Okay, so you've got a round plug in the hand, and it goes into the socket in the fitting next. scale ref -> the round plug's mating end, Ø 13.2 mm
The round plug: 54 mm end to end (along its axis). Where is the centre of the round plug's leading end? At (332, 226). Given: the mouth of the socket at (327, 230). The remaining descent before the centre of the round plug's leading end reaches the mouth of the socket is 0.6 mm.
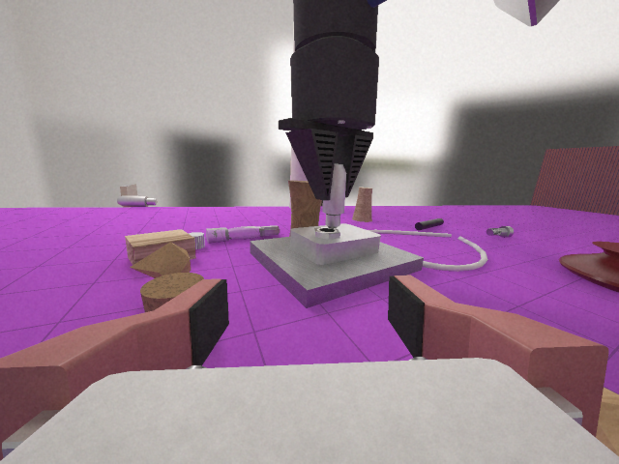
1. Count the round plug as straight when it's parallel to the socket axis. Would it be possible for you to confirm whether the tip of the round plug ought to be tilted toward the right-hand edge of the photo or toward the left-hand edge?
It ought to be tilted toward the left-hand edge.
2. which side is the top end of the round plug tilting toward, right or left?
left
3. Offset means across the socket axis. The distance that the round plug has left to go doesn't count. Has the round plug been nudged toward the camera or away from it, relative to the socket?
Away from it
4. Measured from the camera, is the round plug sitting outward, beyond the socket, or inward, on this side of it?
Outward
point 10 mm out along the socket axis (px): (328, 218)
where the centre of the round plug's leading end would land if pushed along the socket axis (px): (332, 227)
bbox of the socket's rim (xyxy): [319, 228, 335, 232]
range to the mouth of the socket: 19.2 cm
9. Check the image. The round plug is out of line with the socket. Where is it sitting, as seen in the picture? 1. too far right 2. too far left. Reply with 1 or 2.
1
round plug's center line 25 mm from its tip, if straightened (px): (335, 199)
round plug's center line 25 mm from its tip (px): (333, 199)
